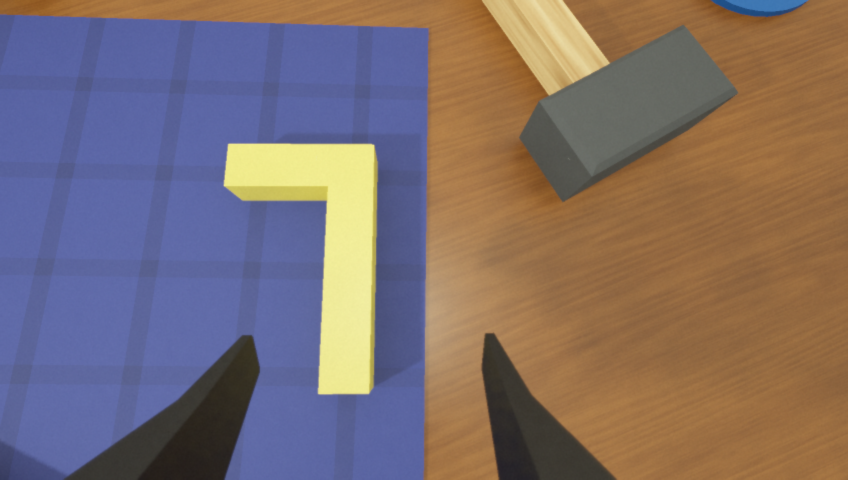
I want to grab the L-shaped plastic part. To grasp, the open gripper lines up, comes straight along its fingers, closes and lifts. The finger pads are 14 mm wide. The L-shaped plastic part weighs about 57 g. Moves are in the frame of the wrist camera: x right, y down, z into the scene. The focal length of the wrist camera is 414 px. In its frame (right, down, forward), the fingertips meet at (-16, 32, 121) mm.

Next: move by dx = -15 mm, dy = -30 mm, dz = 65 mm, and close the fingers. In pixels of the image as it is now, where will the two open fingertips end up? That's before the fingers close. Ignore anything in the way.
(280, 244) and (428, 244)

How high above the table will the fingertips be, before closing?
15 mm

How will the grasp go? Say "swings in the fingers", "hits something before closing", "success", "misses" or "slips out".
success
